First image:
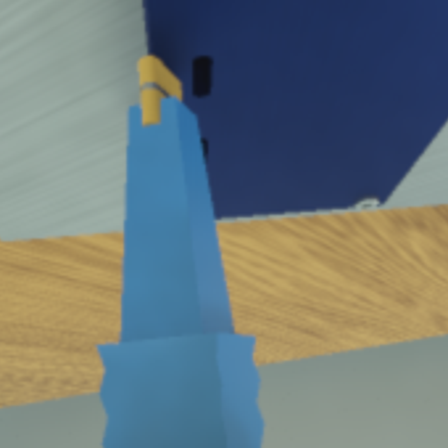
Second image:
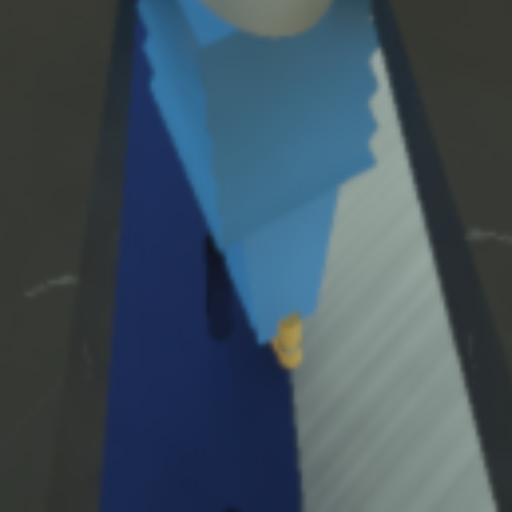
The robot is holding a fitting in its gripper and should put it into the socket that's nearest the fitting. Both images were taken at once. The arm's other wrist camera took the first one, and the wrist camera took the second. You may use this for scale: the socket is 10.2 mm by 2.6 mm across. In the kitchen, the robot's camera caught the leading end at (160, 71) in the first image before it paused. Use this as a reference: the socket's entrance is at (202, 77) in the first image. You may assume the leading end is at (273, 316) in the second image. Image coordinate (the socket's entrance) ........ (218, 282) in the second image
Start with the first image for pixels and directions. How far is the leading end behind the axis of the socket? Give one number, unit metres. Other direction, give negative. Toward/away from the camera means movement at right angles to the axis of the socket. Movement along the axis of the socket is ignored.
-0.0040
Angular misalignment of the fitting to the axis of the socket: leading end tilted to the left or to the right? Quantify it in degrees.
right, 1°
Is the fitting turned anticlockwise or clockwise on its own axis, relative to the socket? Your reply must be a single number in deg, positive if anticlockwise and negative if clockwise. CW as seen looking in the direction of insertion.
22
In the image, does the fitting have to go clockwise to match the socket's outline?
Yes.
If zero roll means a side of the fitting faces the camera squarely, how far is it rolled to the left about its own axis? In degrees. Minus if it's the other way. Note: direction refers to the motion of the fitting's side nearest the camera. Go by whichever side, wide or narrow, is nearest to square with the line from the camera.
21
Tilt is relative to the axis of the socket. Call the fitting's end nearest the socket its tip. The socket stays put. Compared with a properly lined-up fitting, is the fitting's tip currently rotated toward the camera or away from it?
The tip is rotated 6° toward the camera.
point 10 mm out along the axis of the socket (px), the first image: (209, 147)
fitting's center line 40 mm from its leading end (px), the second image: (255, 75)
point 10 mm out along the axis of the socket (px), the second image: (212, 244)
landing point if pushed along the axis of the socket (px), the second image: (273, 320)
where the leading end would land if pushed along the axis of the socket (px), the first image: (159, 64)
